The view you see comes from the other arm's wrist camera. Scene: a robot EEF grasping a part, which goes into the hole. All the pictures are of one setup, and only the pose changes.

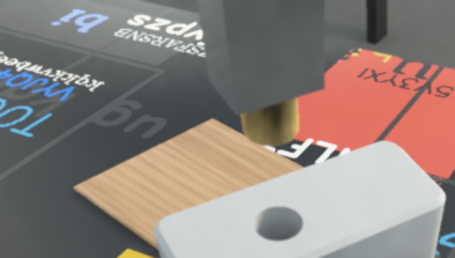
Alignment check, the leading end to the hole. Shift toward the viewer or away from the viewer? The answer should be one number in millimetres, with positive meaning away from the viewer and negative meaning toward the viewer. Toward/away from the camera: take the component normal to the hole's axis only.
0.0
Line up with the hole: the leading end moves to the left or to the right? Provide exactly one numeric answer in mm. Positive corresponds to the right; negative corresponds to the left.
0.0

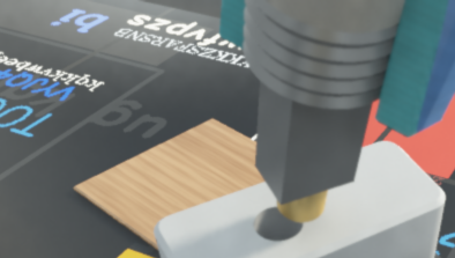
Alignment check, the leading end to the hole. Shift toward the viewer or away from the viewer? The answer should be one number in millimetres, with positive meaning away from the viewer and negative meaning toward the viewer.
-1.6
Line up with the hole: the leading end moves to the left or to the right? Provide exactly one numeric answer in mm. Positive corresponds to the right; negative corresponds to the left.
-5.1

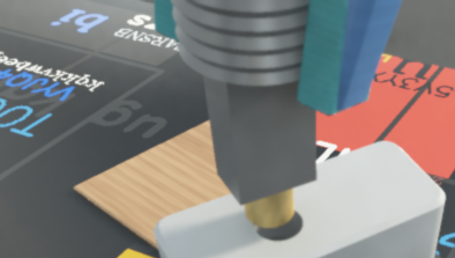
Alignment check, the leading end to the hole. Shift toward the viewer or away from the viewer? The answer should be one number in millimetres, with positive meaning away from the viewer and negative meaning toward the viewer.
-1.4
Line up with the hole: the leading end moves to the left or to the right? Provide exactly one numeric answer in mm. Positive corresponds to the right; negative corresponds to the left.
1.7

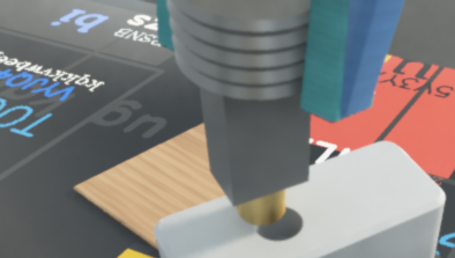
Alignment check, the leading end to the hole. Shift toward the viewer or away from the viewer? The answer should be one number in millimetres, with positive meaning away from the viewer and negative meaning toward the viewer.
-3.8
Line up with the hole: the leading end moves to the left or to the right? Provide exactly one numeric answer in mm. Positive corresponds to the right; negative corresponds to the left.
3.5

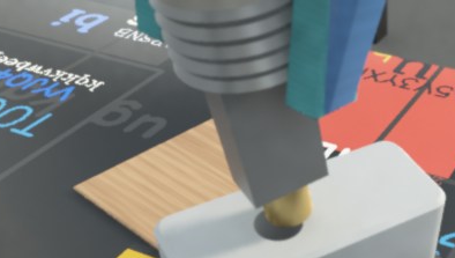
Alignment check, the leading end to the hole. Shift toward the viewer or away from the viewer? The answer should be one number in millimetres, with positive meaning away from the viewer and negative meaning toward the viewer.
-2.7
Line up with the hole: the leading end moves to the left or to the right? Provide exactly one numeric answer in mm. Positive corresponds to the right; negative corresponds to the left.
-2.6

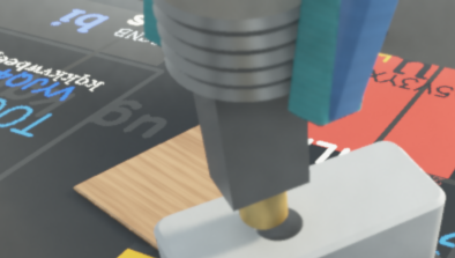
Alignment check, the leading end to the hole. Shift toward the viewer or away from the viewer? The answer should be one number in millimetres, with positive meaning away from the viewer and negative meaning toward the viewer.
-1.3
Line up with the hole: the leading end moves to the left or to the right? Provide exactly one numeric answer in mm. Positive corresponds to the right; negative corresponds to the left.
3.0
